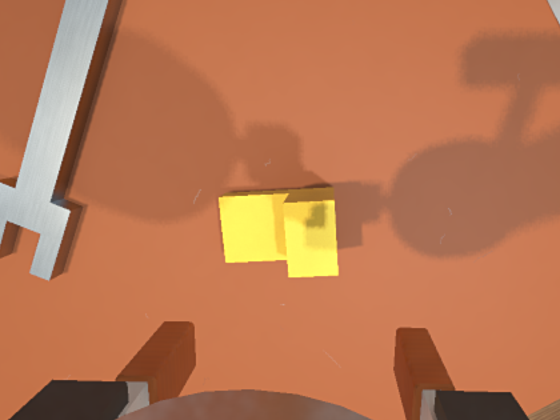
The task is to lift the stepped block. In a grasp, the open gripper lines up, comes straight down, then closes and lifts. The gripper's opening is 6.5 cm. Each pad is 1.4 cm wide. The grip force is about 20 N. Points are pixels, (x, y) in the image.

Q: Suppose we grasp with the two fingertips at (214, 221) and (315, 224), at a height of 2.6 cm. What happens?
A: A finger hits the stepped block on the way in.
